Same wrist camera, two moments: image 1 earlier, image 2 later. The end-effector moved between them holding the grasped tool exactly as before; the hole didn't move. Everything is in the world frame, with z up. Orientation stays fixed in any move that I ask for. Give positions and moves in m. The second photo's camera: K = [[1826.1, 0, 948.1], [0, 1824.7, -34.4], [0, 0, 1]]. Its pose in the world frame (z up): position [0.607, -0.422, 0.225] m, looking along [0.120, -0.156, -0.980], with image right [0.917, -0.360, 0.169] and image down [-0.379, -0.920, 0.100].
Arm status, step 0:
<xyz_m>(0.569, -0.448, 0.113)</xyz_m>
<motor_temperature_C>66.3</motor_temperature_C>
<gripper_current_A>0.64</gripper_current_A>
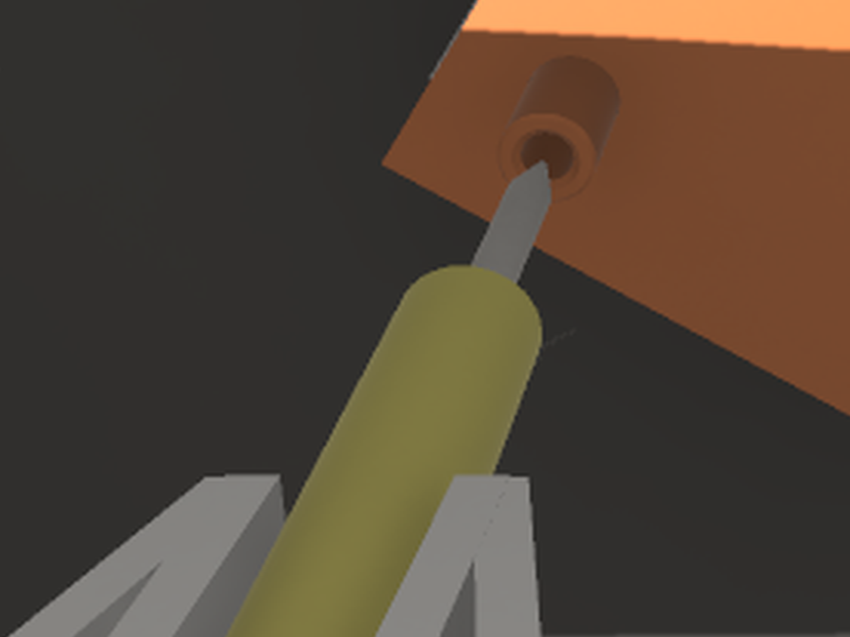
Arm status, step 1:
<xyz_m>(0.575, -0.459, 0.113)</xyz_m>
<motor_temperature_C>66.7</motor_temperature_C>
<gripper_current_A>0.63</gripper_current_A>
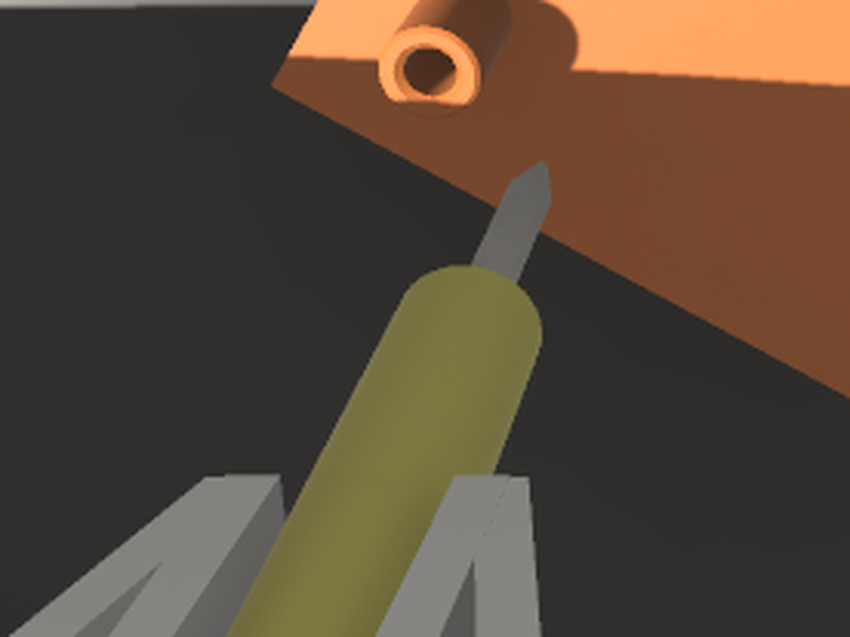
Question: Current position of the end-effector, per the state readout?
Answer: (0.575, -0.459, 0.113)
